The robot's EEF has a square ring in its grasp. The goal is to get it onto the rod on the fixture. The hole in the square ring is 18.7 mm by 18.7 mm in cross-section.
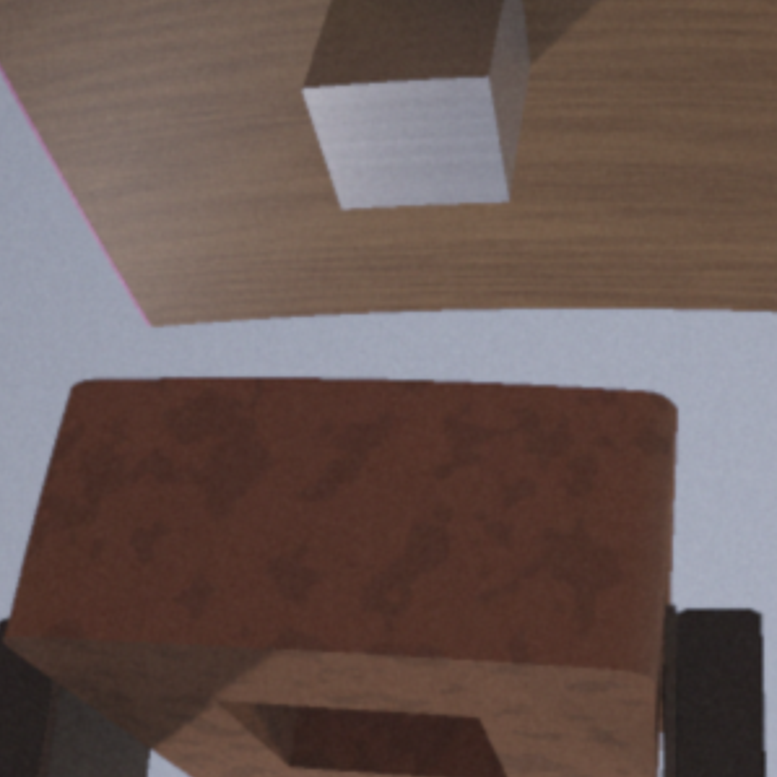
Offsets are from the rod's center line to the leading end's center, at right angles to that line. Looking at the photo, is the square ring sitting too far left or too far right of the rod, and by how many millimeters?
Too far right, 5.3 mm

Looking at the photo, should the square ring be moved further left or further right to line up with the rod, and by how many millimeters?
Further left, 5.3 mm

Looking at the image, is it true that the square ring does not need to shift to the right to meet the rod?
Yes

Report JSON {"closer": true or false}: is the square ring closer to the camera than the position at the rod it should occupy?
{"closer": true}

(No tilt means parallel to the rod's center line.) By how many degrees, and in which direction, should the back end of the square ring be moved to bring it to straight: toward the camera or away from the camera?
3°, toward the camera

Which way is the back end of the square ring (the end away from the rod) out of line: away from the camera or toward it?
Away from the camera

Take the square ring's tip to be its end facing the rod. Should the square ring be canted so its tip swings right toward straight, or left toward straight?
Left

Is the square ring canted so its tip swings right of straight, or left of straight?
Right
